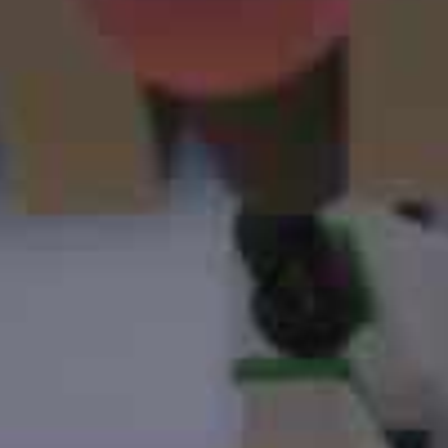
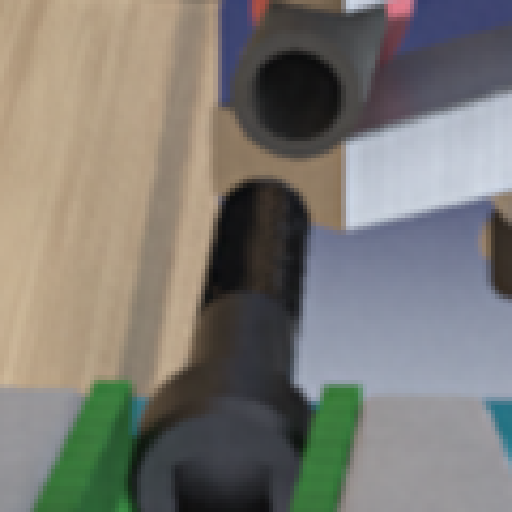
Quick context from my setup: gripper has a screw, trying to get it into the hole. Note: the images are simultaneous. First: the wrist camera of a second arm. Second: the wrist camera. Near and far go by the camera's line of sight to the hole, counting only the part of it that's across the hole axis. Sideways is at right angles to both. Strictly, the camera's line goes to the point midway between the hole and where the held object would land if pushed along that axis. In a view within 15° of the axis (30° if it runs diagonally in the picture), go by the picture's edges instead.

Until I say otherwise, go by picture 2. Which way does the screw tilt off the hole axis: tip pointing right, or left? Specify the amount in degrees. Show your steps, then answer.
Tip at [263, 220]
30 mm back along its center line: [231, 434]
If it were straight, that would be at [192, 409]
The difference has a component of 44.8 px right
At about 20.06 px/mm, that's 44.8 / 20.06 = 2.2 mm
Its back end leans asin(2.2 / 30) = 4° that way, so its tip points left
Answer: 4° left

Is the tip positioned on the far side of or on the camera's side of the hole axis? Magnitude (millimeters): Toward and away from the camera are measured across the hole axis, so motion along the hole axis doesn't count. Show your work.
Picture 2: tip at [263, 220], hole at [296, 95]
Picture 1: tip at [276, 226], hole at [291, 140]
Let g be the gap along the axis, d the offset away from picture 2's camera, and s the offset to the right in picture 2
s ≈ 0.9 mm
In picture 2 it looks 7.7 mm out along the axis: 0.29 g + 0.96 d - 0.01 s = 7.7
In picture 1 it looks 5.0 mm out along the axis: 0.33 g + 0.01 d - 0.94 s = 5.0
Solving: g = 17.6 mm, d = 2.7 mm
Answer: 2.7 mm to the far side

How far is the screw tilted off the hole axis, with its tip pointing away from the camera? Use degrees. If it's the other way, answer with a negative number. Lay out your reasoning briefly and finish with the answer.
Tip at [263, 220]
30 mm back along its center line: [231, 434]
If it were straight, that would be at [192, 409]
The difference has a component of 10.7 px away from the camera
At about 18.53 px/mm, that's 10.7 / 18.53 = 0.6 mm
Its back end leans asin(0.6 / 30) = 1° that way, so its tip points towards the camera
Answer: -1
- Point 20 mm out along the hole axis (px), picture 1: [325, 232]
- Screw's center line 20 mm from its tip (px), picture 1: [297, 278]
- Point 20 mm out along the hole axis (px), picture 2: [260, 186]
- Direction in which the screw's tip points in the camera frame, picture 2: [-0.05, -0.31, 0.95]
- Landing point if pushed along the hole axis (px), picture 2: [294, 137]
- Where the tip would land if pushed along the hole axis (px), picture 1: [238, 145]
